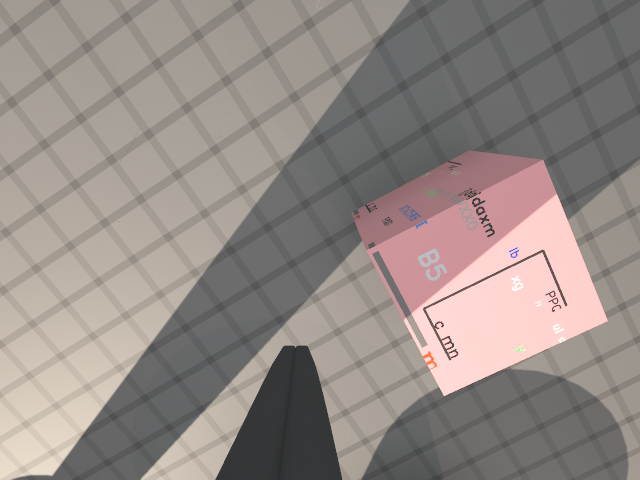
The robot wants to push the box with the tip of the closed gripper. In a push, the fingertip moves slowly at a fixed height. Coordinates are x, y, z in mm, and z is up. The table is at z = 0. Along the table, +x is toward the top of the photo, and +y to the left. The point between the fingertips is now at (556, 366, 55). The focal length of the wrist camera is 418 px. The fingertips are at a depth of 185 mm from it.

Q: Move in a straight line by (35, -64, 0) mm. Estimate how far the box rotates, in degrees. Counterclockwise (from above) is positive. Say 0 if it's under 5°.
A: 0

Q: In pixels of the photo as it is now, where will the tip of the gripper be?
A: (447, 282)

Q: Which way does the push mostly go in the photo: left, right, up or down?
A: right

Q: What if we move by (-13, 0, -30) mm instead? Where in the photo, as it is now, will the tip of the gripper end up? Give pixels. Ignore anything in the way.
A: (299, 348)
